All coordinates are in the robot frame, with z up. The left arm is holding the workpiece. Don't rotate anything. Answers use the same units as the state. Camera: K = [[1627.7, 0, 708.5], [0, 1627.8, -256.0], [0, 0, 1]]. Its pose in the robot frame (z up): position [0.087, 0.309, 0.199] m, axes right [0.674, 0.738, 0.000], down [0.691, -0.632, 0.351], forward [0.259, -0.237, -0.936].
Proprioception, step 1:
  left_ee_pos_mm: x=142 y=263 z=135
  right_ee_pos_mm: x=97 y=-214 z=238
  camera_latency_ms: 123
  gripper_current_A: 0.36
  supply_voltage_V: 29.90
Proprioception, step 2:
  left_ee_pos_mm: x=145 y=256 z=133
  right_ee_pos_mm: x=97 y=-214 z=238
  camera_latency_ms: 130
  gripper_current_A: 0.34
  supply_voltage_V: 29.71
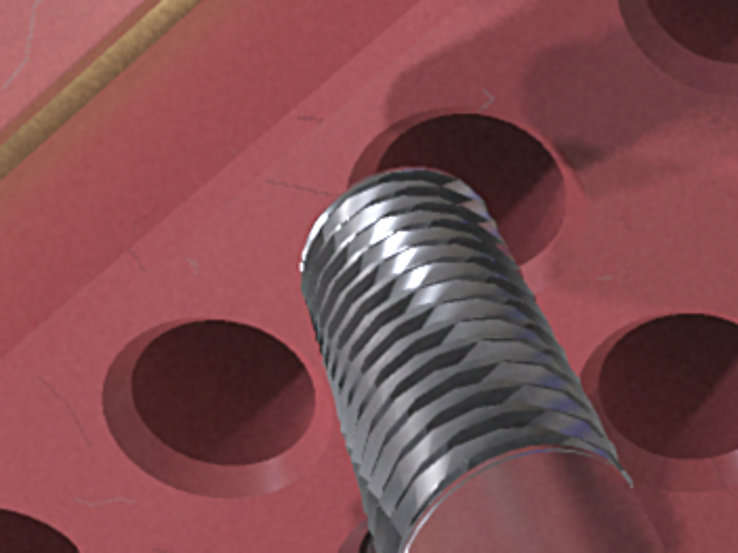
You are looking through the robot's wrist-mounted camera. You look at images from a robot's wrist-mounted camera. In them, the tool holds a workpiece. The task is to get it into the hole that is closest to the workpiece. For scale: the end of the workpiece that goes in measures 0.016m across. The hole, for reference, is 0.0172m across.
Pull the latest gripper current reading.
0.34 A
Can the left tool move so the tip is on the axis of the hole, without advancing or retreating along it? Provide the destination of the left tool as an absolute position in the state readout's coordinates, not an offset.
x=151 y=256 z=133
